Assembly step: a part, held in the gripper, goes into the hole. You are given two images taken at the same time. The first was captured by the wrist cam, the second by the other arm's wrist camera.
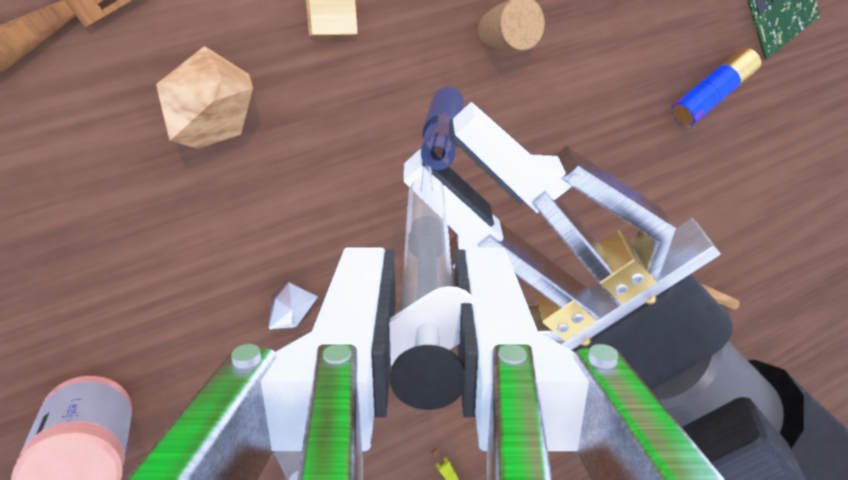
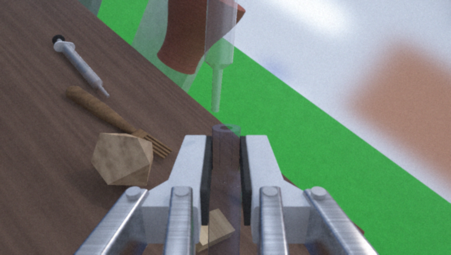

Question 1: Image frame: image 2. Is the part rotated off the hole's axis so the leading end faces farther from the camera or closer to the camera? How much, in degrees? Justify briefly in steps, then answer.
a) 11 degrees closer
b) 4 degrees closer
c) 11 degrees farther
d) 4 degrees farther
If it were straight, the part would be seen about 76° from end-on
It's seen about 72° from end-on
Its rear end leans 76 - 72 = 4° closer to the camera, so its leading end points farther from the camera
Answer: d
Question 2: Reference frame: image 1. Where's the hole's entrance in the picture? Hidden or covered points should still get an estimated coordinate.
(437,153)
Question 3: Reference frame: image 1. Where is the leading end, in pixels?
(426,170)
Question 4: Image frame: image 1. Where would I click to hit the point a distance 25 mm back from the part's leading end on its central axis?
(426,197)
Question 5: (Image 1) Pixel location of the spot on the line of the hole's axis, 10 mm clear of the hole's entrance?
(435,162)
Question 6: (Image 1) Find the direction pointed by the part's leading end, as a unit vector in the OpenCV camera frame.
[0.00, -0.44, 0.90]
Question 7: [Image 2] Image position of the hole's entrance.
(226,127)
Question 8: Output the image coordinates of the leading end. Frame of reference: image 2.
(214,111)
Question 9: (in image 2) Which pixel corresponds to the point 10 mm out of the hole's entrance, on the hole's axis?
(226,105)
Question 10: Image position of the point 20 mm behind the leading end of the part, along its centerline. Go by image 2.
(218,64)
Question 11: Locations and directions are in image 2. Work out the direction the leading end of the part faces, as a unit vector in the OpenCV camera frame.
[-0.08, 0.94, 0.35]
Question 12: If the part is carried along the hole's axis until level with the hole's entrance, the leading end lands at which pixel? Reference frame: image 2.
(214,127)
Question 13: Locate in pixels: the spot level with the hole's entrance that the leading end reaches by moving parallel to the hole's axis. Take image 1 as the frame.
(428,163)
